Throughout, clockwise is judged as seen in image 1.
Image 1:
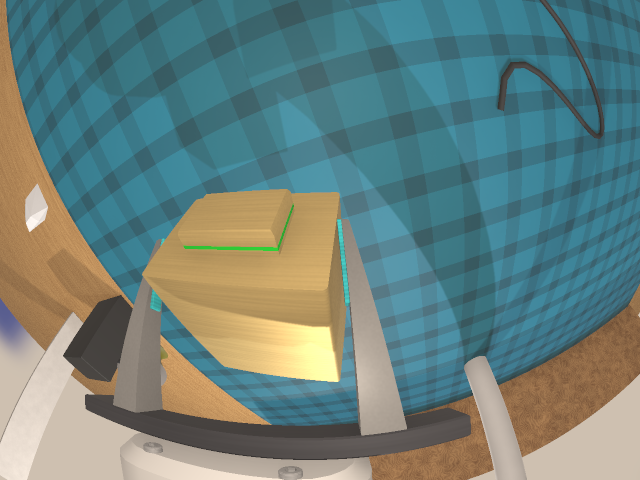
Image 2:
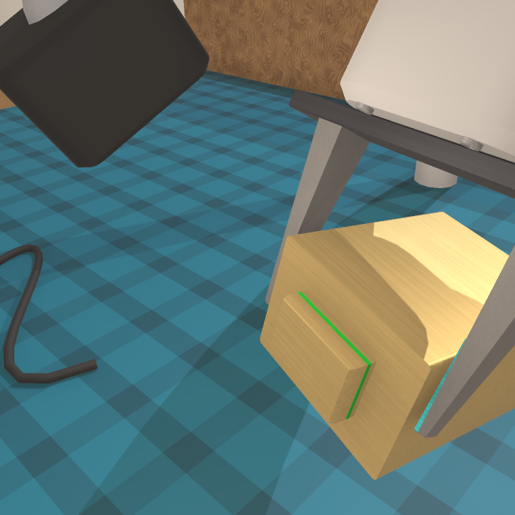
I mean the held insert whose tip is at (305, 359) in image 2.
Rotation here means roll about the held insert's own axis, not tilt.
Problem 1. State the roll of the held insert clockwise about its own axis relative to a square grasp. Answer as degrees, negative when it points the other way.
8
